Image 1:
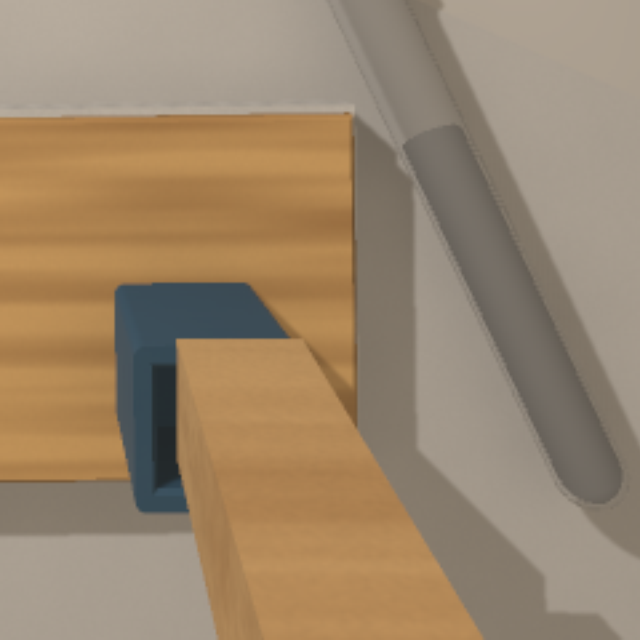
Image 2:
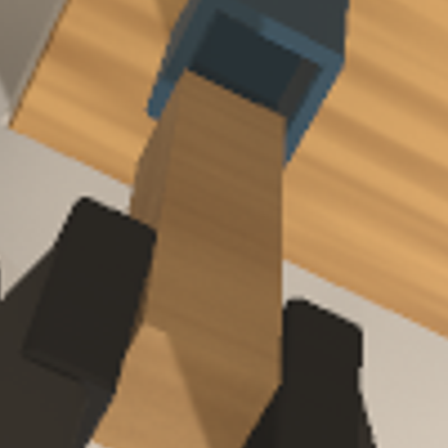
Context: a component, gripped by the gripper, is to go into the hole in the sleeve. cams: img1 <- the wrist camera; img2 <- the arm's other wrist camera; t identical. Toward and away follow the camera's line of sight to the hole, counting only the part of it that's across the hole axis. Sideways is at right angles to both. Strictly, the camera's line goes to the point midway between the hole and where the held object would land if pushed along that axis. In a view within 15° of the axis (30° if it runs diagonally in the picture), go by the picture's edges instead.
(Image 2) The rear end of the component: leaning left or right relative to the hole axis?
right

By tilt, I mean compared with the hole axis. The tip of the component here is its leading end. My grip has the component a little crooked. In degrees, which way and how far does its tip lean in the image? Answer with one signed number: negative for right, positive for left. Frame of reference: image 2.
3°

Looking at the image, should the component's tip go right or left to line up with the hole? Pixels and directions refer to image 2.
right

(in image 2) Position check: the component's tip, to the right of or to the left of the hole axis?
left

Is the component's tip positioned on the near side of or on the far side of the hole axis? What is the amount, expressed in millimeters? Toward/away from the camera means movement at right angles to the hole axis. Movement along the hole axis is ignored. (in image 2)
5.3 mm to the far side

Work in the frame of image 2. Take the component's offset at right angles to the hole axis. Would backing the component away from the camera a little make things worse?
Yes

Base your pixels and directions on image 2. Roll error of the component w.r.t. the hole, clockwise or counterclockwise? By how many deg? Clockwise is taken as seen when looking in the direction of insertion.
0°

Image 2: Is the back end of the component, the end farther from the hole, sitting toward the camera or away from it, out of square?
Toward the camera
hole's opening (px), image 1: (218, 429)
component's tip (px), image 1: (239, 399)
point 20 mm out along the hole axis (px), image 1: (259, 523)
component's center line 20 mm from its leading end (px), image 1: (280, 506)
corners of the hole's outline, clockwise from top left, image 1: (156, 369), (278, 367), (279, 488), (158, 490)
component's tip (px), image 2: (210, 138)
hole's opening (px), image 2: (244, 86)
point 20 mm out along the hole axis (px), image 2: (230, 155)
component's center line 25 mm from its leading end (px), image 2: (200, 227)
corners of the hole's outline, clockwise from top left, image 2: (218, 14), (319, 66), (269, 155), (170, 106)
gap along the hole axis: 5.8 mm
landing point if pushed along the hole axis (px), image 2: (215, 119)
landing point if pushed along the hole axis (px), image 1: (228, 378)
